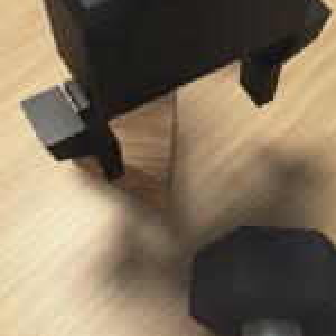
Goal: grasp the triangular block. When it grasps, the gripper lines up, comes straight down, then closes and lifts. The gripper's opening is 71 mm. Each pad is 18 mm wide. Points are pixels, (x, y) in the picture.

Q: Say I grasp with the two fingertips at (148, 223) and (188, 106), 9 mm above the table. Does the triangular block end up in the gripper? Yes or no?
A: Yes
